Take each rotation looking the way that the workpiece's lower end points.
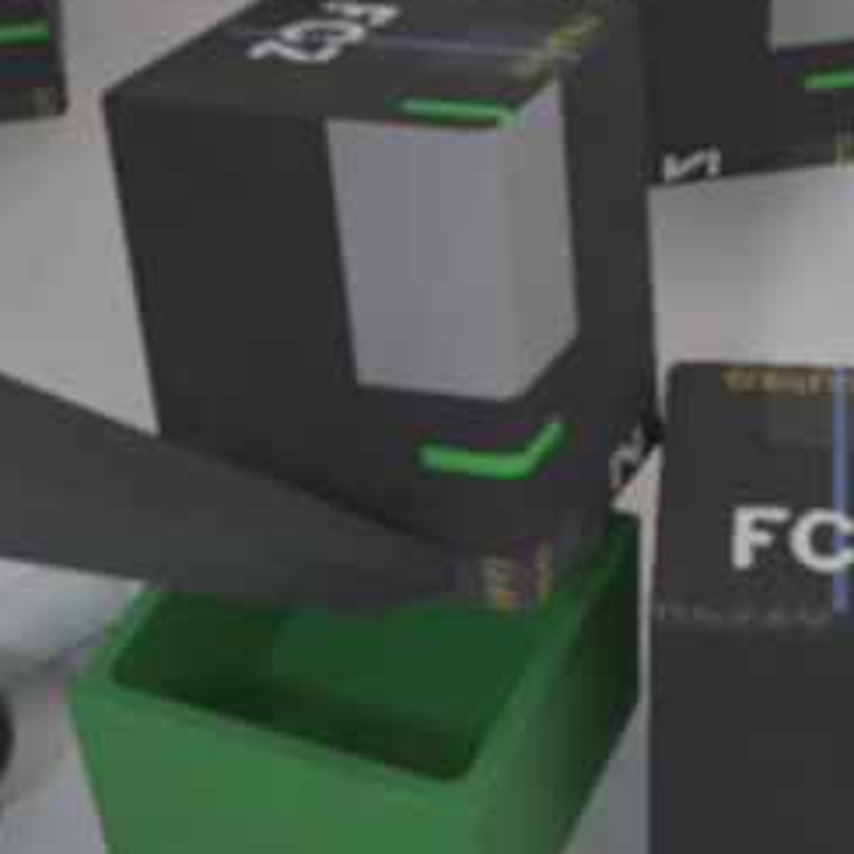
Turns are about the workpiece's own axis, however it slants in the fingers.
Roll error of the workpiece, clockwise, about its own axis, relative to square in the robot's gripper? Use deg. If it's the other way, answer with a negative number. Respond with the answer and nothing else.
+19

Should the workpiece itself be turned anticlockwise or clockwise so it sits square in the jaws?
Anticlockwise

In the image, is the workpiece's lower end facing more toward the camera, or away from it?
Away
